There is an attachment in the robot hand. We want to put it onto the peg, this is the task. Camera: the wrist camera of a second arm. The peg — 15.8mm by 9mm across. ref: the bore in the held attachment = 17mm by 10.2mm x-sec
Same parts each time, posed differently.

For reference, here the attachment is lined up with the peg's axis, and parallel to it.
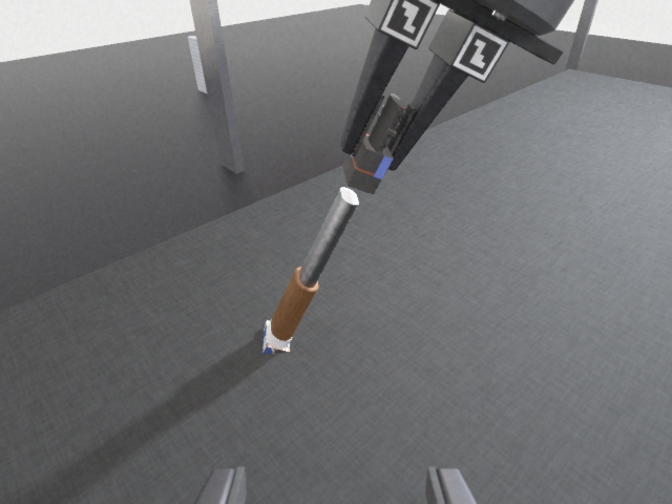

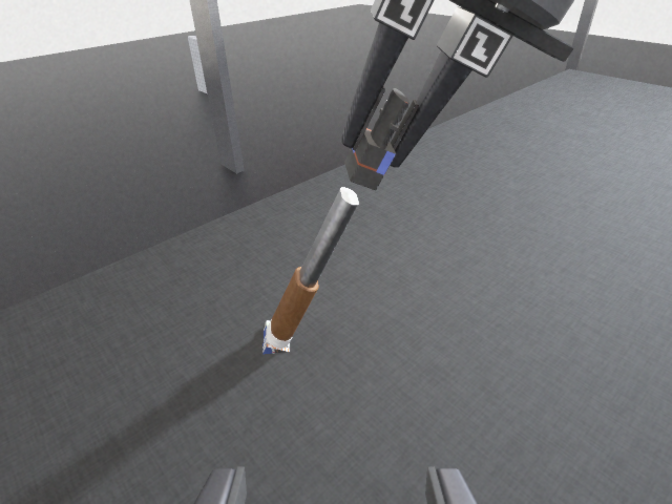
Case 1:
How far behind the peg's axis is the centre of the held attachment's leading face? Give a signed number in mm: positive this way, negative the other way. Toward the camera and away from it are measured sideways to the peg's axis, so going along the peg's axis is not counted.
0.1
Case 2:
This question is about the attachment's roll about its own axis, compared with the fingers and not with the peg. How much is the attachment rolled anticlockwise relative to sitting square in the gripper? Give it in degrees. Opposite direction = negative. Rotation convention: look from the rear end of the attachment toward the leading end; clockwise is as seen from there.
8
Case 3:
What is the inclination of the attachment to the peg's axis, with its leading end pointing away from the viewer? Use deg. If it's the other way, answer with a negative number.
0
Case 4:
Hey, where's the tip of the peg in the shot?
(349, 195)
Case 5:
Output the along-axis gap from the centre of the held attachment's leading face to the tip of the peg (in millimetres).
11.5

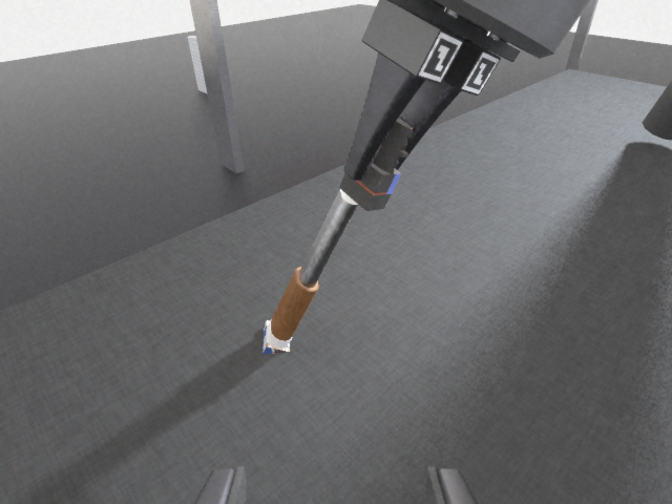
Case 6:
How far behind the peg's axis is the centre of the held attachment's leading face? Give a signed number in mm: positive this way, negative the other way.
-1.9
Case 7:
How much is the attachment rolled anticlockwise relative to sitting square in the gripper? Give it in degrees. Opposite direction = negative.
0
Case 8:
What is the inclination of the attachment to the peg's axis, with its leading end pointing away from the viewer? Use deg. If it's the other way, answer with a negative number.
1
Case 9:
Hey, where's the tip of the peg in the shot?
(349, 195)
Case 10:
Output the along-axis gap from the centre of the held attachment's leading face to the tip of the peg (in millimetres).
2.6
